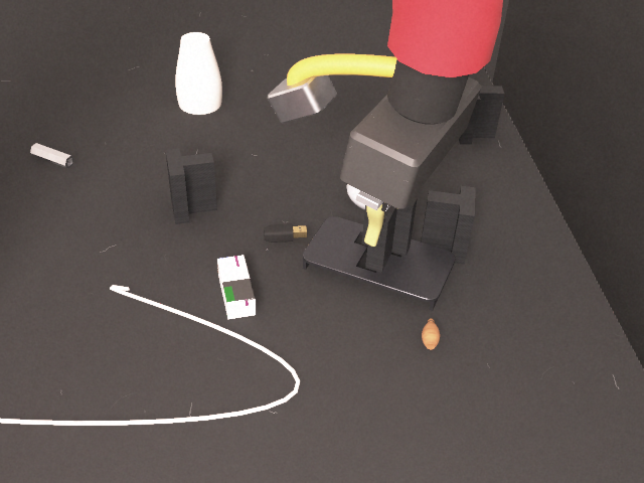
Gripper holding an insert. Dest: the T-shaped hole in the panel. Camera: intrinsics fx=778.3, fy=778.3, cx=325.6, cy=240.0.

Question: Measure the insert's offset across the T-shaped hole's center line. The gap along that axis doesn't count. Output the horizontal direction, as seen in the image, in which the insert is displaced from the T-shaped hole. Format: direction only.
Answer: right

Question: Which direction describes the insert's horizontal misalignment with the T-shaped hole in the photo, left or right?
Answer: Right

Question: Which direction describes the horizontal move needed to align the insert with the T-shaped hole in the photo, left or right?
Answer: Left
